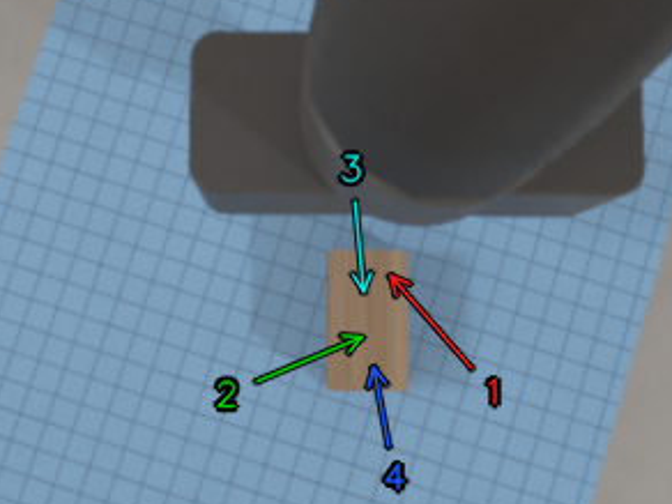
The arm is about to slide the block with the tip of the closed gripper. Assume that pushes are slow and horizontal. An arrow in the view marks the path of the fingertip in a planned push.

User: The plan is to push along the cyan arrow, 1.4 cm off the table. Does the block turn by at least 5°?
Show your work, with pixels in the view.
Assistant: The push goes from (354, 200) to (363, 291).
In the view, it goes mostly down.
The center of mass is at (365, 320).
The push's line passes through the center of mass.
Pushing down, through the center of mass, slides it with almost no turn.
Answer: No.
